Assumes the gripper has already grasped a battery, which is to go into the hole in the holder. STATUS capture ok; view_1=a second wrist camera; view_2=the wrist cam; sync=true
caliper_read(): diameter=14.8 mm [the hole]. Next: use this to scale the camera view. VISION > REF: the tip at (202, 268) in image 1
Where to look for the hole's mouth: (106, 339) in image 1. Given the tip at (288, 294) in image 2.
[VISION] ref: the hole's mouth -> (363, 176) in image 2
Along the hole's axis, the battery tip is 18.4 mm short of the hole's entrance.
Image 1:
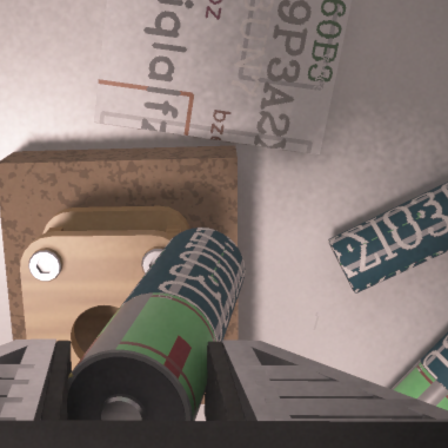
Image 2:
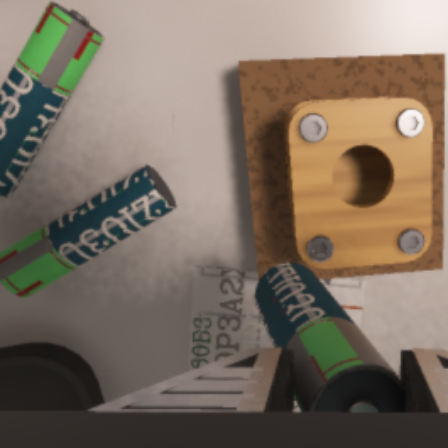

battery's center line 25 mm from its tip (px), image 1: (172, 324)
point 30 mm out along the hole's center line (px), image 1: (80, 413)
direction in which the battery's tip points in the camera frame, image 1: [0.25, -0.29, 0.93]
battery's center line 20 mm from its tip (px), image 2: (309, 330)
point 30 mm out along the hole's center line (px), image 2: (391, 198)
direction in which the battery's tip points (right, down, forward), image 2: [-0.28, -0.30, 0.91]
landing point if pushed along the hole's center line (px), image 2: (284, 269)
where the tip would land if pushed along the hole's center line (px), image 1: (204, 237)
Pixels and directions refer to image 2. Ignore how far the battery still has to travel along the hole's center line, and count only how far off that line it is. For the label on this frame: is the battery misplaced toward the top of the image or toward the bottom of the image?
Bottom
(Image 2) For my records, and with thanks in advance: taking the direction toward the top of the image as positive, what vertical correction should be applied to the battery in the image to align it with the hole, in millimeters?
+22 mm
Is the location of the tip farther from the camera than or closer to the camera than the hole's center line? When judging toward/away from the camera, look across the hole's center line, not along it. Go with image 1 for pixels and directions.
closer
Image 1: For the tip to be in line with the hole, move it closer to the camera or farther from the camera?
farther
